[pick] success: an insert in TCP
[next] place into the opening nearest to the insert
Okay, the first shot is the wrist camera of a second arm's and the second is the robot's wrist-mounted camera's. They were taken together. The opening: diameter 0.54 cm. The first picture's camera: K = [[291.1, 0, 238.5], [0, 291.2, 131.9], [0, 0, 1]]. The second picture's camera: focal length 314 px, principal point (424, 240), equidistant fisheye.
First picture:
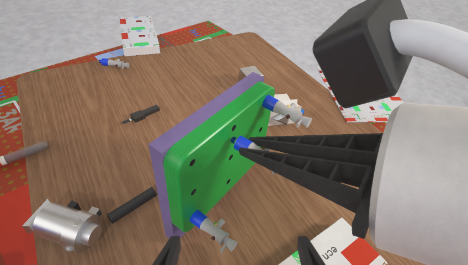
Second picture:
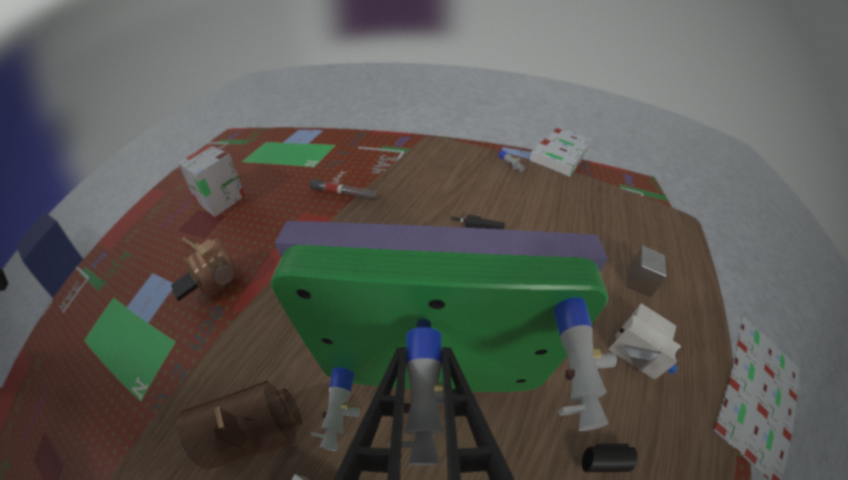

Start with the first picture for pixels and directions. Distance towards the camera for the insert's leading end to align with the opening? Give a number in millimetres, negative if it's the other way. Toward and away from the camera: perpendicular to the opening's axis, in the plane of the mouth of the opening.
3.4
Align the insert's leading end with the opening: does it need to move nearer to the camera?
Yes
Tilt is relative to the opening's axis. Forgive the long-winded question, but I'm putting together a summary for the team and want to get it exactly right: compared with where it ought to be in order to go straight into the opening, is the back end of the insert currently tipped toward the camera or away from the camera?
Away
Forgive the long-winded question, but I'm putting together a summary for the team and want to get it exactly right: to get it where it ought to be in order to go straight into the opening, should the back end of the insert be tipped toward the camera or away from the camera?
Toward
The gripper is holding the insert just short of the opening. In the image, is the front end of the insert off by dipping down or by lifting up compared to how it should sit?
down
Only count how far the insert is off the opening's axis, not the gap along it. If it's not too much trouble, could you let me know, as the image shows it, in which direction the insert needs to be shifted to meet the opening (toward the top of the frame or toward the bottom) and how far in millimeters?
Toward the top of the frame, 8.1 mm
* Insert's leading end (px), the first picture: (232, 139)
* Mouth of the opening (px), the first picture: (233, 128)
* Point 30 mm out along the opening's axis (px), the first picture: (266, 147)
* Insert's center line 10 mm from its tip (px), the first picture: (243, 145)
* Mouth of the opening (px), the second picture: (436, 304)
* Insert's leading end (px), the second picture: (424, 322)
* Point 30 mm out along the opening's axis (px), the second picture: (431, 393)
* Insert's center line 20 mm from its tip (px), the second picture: (424, 377)
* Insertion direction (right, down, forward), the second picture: [0.07, -0.69, 0.72]
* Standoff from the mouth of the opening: 2.1 mm
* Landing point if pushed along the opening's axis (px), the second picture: (424, 316)
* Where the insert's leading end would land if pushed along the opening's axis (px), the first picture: (230, 137)
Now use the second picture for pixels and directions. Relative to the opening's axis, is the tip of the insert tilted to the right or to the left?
Left
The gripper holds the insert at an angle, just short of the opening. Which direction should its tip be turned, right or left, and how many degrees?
Right, 4 degrees
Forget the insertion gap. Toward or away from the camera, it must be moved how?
Toward the camera
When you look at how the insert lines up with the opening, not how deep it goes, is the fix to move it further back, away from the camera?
No
